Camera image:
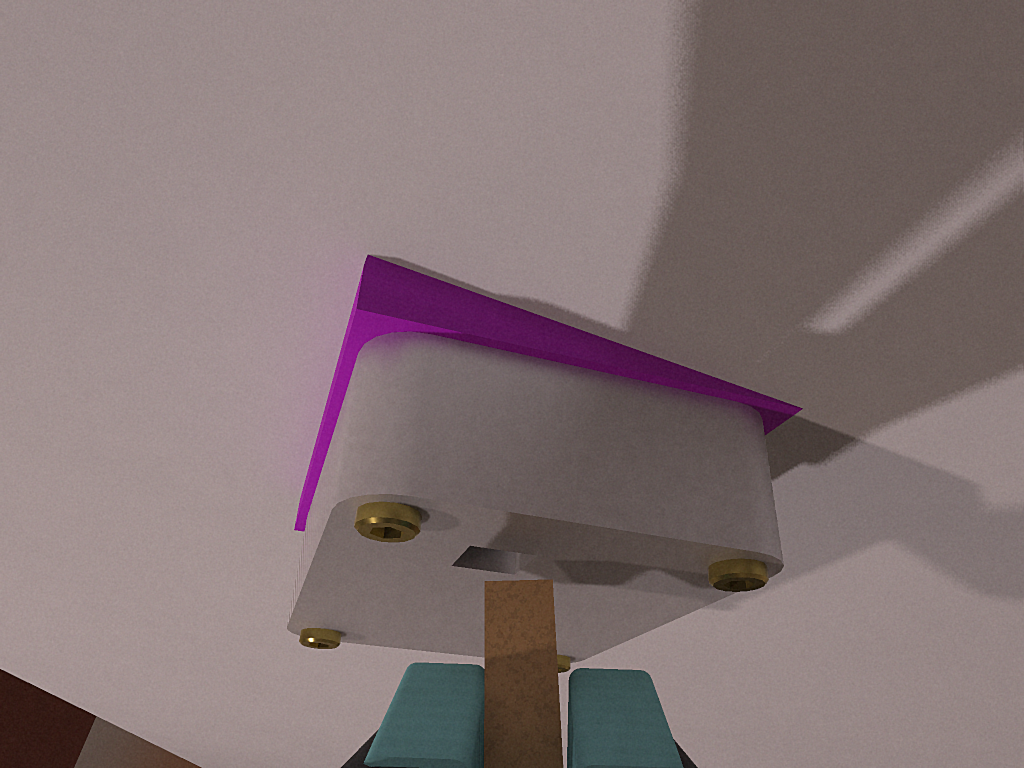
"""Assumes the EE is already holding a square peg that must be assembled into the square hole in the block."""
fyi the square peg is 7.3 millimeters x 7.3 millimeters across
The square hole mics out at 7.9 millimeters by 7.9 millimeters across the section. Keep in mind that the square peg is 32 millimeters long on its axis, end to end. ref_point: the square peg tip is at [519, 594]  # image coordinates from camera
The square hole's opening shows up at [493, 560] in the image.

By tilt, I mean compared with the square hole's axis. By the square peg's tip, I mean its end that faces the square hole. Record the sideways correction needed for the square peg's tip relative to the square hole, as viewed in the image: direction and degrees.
Right, 3°
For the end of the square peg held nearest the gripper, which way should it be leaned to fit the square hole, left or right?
left
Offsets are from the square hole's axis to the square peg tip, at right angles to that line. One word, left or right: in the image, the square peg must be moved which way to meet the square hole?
left
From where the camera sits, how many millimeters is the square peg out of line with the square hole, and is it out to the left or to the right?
3 mm, to the right
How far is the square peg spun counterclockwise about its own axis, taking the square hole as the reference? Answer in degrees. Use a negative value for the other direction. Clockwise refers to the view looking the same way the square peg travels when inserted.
20
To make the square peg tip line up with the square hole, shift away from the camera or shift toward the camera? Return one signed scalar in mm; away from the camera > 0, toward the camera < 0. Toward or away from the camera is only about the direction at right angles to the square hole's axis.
0
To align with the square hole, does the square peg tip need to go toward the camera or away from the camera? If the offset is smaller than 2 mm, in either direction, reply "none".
none
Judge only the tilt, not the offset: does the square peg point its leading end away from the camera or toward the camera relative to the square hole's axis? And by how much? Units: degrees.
away, 8 degrees
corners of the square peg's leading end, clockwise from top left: [484, 581], [552, 579], [551, 606], [487, 608]
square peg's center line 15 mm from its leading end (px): [523, 738]
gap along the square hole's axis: 4 mm
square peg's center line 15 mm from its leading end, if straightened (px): [514, 742]
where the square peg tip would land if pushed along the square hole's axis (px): [520, 560]
